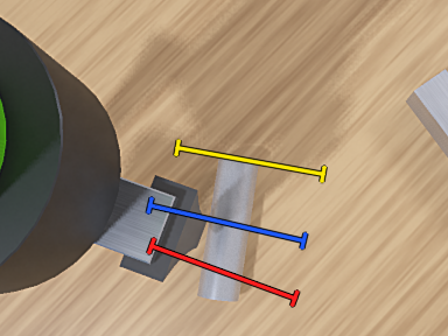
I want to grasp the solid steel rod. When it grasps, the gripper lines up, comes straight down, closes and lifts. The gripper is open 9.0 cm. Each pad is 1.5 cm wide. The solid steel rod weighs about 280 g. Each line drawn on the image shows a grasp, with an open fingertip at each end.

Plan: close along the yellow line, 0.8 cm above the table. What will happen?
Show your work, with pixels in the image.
Open fingertips: (177, 147) and (323, 174)
Way in: clear.
The fingers overlap it by 1.6 cm from their tips.
Width at the pads: 2.3 cm
Once gripped, the pads press on it head-on.
Weight: about 280 g
Center of mass: (228, 228), 3.9 cm horizontally from the middle of where it's gripped
The pads can hold that.
Answer: It's held firmly, and lifts cleanly.
